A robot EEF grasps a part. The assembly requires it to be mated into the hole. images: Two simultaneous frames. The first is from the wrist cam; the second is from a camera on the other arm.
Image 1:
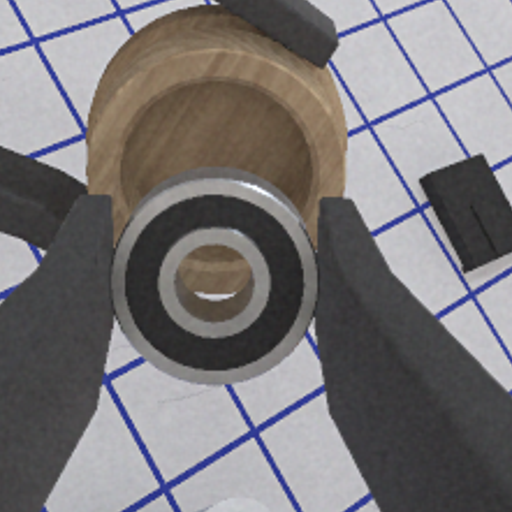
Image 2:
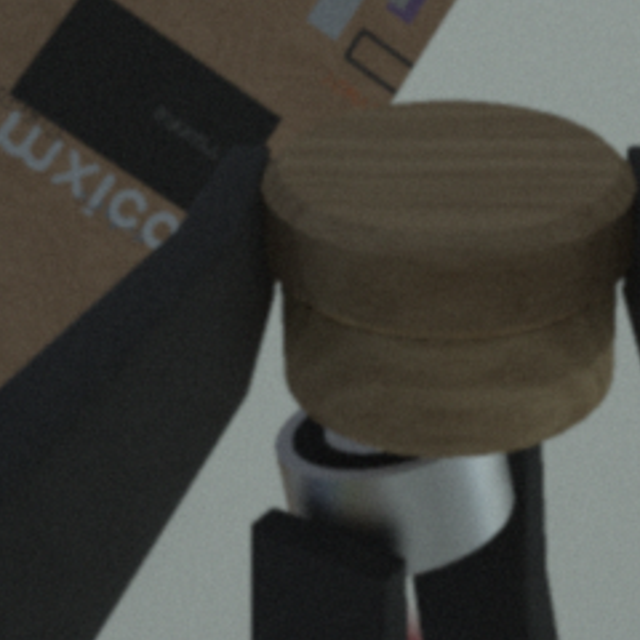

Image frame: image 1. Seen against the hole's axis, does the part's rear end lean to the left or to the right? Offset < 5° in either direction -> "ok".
ok
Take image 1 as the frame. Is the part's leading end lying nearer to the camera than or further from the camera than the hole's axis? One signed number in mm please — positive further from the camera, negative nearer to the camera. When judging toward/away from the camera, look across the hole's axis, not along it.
8.4
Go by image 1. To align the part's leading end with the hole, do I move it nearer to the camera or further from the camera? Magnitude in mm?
Nearer, 8.4 mm
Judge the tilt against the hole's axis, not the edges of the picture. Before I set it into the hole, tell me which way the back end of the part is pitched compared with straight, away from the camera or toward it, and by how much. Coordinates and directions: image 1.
Toward the camera by 12°
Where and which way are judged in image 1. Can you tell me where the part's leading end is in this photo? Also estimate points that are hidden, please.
(215, 263)
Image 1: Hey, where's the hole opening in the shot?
(216, 176)
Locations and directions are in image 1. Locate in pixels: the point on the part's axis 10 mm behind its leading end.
(214, 279)
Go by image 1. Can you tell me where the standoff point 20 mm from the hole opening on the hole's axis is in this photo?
(215, 231)
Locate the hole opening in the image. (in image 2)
(448, 364)
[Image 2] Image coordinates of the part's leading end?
(385, 421)
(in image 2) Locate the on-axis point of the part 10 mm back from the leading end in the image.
(401, 501)
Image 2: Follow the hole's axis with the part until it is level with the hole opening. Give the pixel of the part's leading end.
(384, 343)
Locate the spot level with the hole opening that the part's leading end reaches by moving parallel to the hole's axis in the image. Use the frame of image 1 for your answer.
(215, 234)
